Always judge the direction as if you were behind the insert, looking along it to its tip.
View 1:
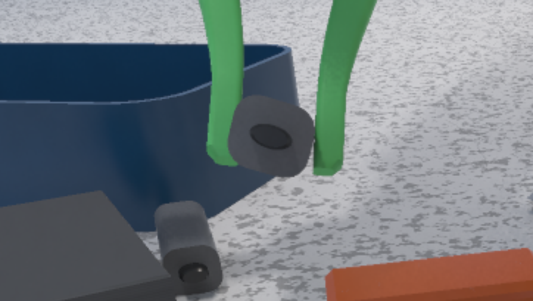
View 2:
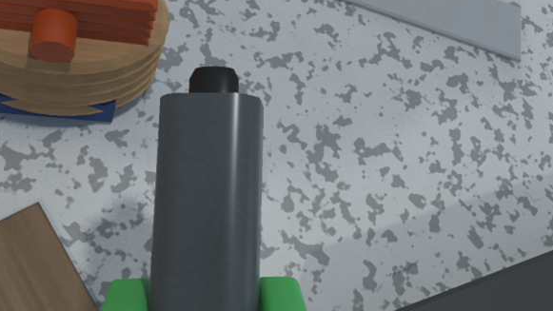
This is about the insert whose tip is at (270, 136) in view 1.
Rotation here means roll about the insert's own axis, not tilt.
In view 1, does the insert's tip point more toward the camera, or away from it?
toward
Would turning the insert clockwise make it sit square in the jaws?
yes
